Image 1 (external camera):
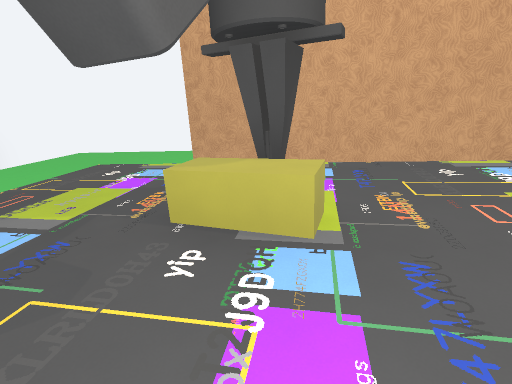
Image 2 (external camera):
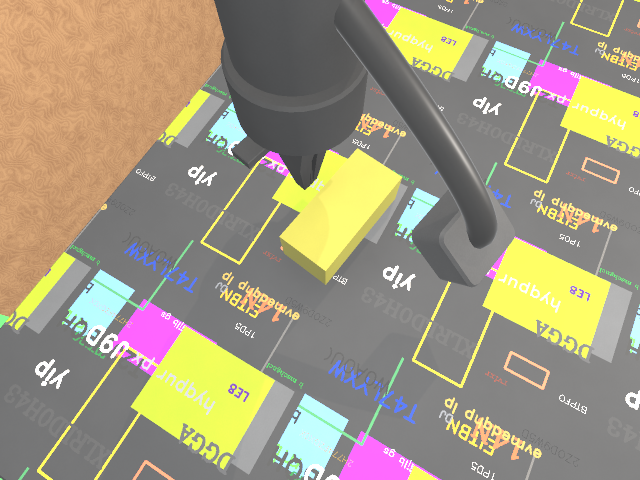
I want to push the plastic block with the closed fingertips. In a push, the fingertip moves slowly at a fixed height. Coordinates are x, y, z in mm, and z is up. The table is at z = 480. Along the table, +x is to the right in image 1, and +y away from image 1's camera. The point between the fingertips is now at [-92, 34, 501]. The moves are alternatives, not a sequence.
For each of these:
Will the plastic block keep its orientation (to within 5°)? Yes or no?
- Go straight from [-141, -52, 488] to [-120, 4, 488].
No
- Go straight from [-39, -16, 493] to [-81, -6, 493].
Yes
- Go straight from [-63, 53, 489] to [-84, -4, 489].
No
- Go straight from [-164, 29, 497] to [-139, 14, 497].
Yes
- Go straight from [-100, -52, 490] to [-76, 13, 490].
No
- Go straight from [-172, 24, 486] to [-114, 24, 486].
No
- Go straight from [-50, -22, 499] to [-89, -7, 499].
Yes
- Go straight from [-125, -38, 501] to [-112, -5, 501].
Yes
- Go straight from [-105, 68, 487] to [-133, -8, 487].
No
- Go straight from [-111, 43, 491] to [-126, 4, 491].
No
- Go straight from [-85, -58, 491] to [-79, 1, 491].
No
